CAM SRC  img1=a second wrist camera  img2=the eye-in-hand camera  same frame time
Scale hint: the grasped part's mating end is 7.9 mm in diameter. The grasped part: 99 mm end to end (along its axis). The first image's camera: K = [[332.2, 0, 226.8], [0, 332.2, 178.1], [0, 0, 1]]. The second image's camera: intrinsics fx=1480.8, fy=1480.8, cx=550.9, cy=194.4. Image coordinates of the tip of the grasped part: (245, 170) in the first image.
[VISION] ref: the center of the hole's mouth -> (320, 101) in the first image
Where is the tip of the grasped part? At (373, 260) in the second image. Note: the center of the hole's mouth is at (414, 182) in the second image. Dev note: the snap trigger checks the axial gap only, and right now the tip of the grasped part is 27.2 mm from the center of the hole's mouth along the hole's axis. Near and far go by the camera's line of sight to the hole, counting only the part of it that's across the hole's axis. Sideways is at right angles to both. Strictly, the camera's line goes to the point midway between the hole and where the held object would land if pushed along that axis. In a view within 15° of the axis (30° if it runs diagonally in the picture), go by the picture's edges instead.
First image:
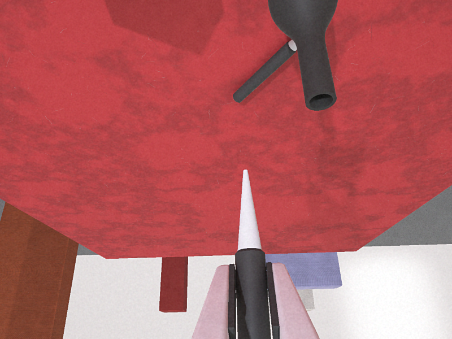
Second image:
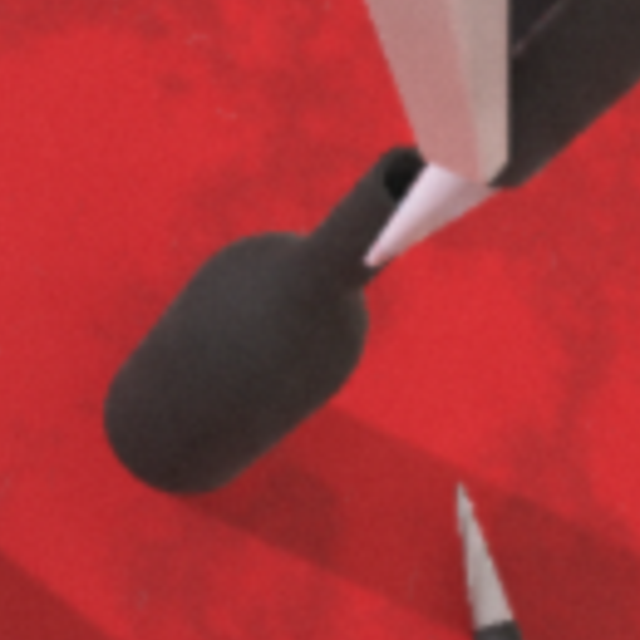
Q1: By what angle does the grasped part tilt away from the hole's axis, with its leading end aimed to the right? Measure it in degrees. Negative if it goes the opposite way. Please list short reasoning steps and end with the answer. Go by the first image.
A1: Leading end at (245, 170)
50 mm back along its center line: (253, 321)
If it were straight, that would be at (253, 321)
The difference has a component of 0.0 px to the left
At about 3.33 px/mm, that's 0.0 / 3.33 = 0.0 mm
Its tail end leans asin(0.0 / 50) = 0° that way
Answer: 0

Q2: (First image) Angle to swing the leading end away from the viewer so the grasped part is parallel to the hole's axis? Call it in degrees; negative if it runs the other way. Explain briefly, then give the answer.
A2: If it were straight, the grasped part would be seen about 64° from end-on
It's seen about 64° from end-on
Its tail end leans 64 - 64 = 0°
Answer: 0

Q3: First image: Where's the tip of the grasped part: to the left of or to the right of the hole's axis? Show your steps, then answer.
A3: Leading end at (245, 170), hole at (320, 101)
Gap along the axis ≈ 27.2 mm
Pushed straight in, it lands at (242, 109)
Its miss has a component of 79.1 px to the left
Scale that way ≈ 2.6 px/mm
Offset = 79.1 / 2.6 = 30.4 mm
Answer: Left
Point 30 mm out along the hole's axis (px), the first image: (333, 171)
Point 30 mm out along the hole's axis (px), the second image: (513, 81)
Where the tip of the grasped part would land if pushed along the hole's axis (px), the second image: (290, 340)
